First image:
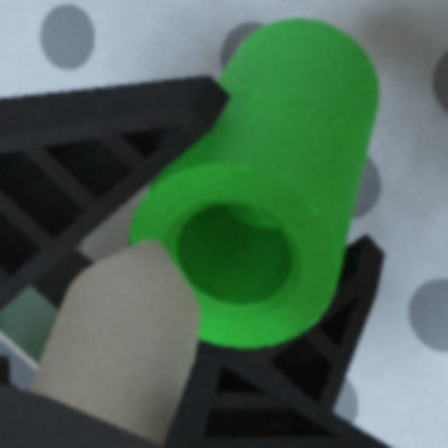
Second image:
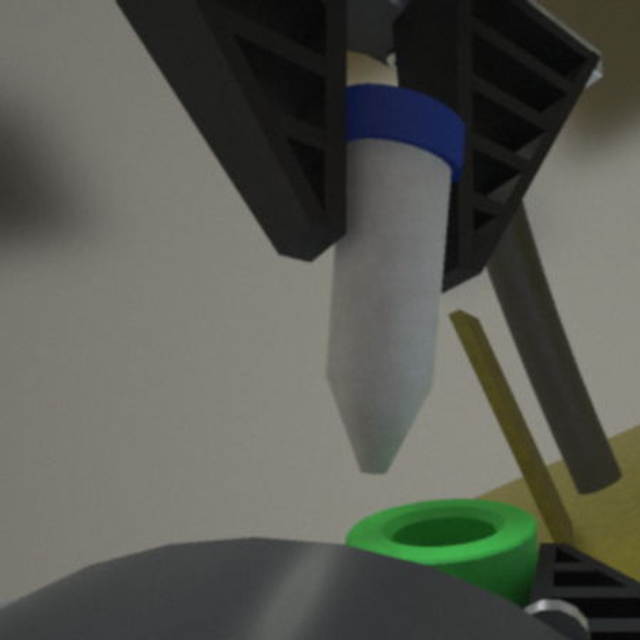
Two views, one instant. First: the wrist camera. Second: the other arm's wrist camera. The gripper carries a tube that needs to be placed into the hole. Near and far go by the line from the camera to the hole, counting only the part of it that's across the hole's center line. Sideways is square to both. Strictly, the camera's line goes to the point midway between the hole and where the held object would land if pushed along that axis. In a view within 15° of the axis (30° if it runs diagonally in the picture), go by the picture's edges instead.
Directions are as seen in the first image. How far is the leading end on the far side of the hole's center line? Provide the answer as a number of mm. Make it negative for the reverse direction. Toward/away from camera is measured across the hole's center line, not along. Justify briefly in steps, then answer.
The first image: leading end at (150,252), hole at (231,261)
The second image: leading end at (373,472), hole at (444,524)
Let g be the gap along the axis, d the offset away from the first image's camera, and s the offset to the right in the first image
s ≈ -9.2 mm
In the first image it looks 2.6 mm out along the axis: 0.57 g + 0.82 d + 0.05 s = 2.6
In the second image it looks 7.9 mm out along the axis: 0.95 g - 0.32 d + 0.05 s = 7.9
Solving: g = 8.1 mm, d = -1.9 mm
Final answer: -1.9

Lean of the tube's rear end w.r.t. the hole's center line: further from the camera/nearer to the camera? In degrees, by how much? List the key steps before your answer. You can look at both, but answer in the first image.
If it were straight, the tube would be seen about 36° from end-on
It's seen about 32° from end-on
Its rear end leans 36 - 32 = 4° nearer to the camera, so its leading end points further from the camera
Final answer: 4° nearer

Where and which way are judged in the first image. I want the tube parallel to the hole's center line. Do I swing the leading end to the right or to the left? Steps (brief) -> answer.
Leading end at (150,252)
20 mm back along its center line: (120,356)
If it were straight, that would be at (91,357)
The difference has a component of 26.7 px to the right
At about 10.17 px/mm, that's 26.7 / 10.17 = 2.6 mm
Its rear end leans asin(2.6 / 20) = 7° that way, so its leading end points to the left
Final answer: right

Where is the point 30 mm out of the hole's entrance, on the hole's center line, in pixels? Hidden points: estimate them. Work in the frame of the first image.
(164,421)

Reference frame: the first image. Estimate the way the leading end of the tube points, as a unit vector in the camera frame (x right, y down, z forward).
[0.00, -0.42, 0.91]

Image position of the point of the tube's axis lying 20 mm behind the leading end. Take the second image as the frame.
(384,328)

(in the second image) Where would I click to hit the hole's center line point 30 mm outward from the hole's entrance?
(436,313)

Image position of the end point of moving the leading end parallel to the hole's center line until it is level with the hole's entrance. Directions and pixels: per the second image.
(376,528)

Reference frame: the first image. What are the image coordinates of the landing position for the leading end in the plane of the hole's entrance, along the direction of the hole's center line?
(169,217)
